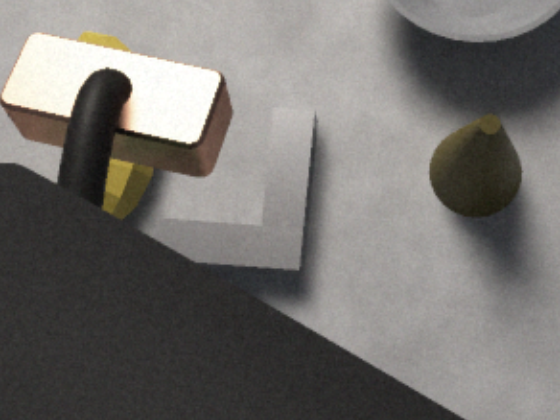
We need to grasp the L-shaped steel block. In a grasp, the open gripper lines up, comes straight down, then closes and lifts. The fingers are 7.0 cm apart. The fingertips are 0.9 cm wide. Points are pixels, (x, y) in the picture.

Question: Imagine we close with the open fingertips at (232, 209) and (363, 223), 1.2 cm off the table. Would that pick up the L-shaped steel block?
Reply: Yes.
